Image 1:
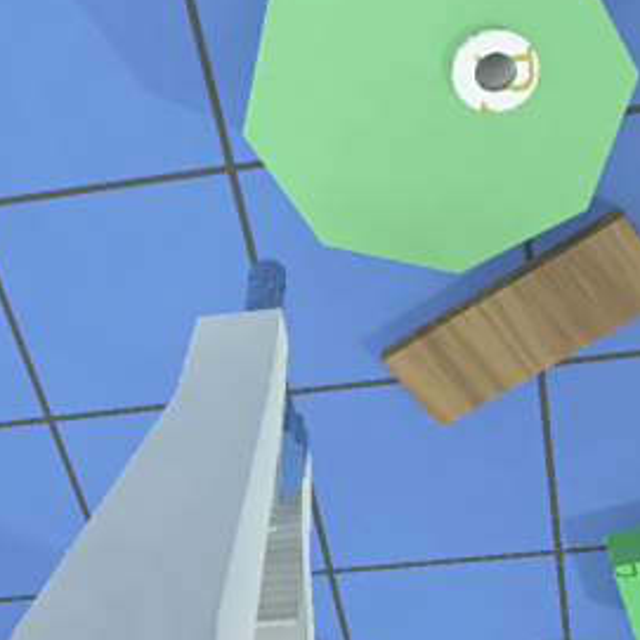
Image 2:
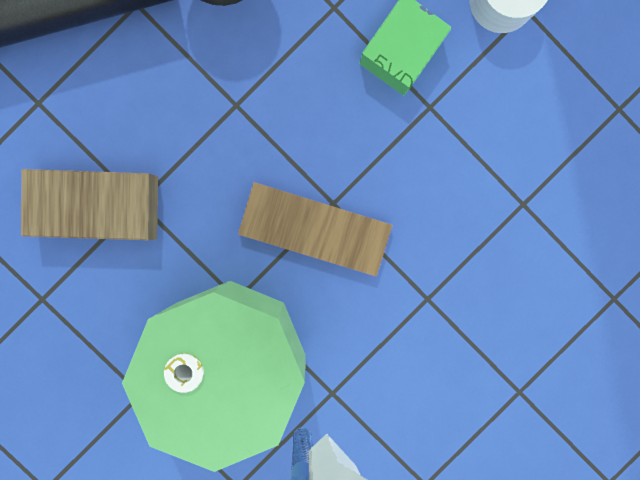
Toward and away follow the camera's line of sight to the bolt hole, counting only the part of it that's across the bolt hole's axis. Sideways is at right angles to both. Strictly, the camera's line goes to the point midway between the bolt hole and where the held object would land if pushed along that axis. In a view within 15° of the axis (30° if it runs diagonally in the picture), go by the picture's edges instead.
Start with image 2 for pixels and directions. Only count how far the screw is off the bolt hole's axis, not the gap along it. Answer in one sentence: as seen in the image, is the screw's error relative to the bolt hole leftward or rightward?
Its error is rightward.
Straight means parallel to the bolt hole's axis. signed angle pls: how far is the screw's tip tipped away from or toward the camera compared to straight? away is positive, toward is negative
+4°
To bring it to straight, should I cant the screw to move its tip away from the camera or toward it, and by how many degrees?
Tip toward the camera, 4°
